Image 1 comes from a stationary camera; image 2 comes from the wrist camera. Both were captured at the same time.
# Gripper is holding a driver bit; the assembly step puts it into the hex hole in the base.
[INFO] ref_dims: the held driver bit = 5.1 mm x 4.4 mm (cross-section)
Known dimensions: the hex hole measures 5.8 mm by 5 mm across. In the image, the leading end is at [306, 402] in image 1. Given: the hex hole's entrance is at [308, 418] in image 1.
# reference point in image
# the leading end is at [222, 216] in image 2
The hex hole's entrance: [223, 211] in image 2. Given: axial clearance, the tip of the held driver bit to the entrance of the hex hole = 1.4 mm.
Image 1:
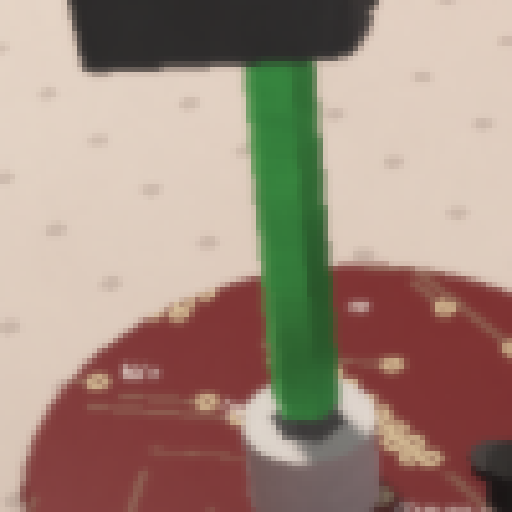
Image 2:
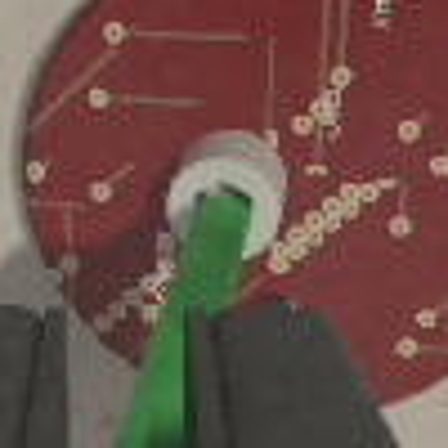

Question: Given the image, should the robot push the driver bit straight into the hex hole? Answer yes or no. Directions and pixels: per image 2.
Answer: Yes. It's lined up and straight, so slide it straight in.
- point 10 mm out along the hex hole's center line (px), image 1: [299, 312]
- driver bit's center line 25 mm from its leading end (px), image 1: [283, 120]
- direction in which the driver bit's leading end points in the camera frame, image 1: [0.06, 0.78, 0.62]
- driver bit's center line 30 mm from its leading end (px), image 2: [169, 395]
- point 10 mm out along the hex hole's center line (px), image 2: [208, 260]
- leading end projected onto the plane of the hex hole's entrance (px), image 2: [224, 210]
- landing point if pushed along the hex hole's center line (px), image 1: [308, 417]
